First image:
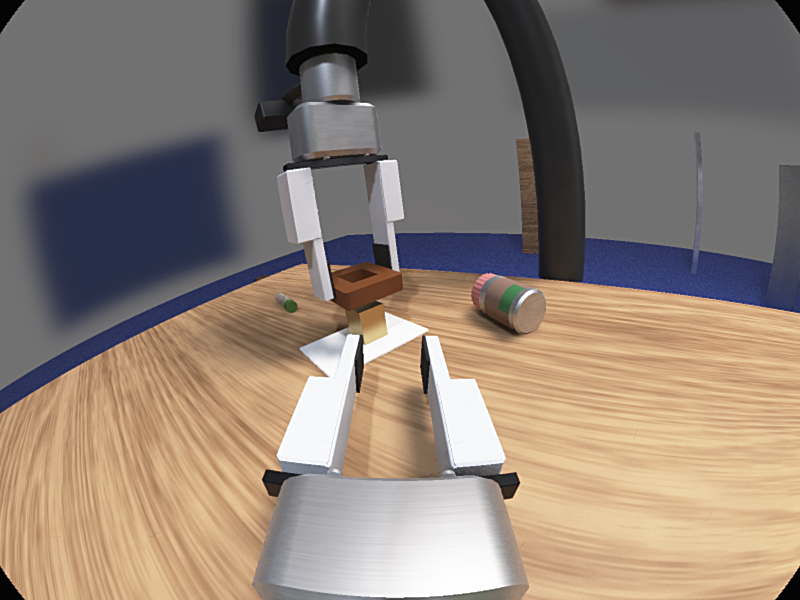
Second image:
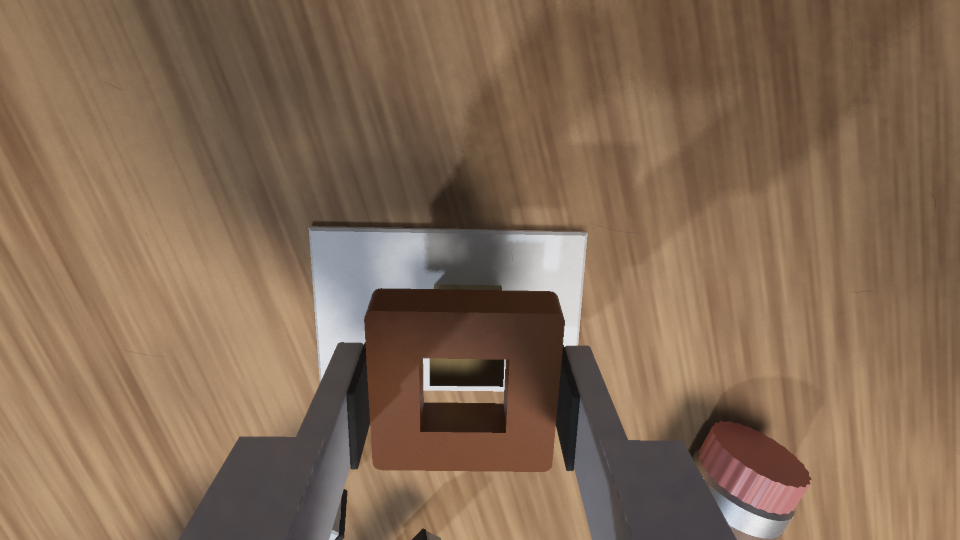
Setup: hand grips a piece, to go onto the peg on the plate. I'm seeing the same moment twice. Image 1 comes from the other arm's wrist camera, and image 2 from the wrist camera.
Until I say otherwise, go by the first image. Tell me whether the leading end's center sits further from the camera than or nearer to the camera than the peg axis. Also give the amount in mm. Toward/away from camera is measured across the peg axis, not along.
0.5 mm further

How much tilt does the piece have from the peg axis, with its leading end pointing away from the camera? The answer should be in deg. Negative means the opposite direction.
3.7

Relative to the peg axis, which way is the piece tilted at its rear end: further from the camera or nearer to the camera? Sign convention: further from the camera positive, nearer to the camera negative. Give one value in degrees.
-3.7

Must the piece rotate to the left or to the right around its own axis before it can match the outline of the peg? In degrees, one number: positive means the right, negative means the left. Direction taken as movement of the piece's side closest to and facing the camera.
0.0

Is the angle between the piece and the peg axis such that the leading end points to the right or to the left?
Left

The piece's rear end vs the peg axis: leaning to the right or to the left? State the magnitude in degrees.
1.8° right

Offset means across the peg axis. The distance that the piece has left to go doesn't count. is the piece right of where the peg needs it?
no

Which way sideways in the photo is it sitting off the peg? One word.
left
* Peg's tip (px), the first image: (363, 304)
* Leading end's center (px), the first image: (359, 291)
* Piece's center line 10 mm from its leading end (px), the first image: (358, 280)
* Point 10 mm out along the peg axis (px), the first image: (361, 293)
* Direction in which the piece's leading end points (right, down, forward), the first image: [0.08, 0.91, 0.41]
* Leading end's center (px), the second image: (464, 368)
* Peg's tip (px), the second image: (467, 353)
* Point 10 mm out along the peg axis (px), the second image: (467, 368)
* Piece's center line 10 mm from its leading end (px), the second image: (463, 388)
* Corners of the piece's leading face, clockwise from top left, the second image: (371, 287), (558, 290), (546, 440), (379, 438)
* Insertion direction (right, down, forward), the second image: [-0.02, -0.34, 0.94]
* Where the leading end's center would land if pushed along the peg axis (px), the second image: (464, 350)
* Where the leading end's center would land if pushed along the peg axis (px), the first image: (362, 305)

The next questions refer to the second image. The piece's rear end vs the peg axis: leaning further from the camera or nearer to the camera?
Further

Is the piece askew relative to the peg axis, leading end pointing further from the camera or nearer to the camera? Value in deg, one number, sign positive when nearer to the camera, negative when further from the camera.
4.1
